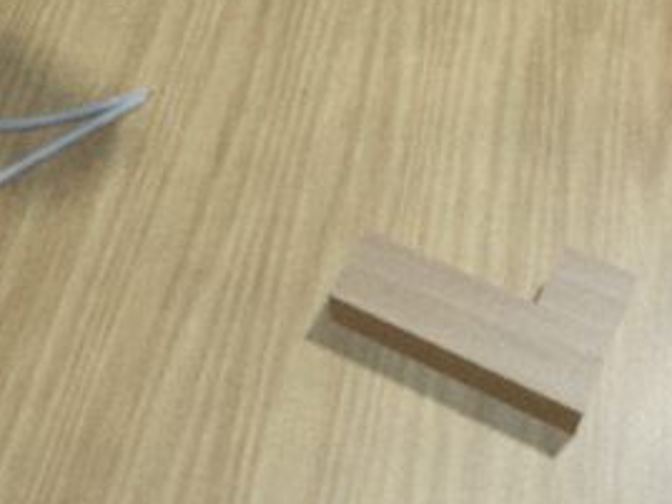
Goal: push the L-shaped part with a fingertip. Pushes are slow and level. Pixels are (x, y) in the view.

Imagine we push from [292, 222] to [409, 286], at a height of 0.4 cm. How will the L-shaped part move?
It slides along with almost no turn.
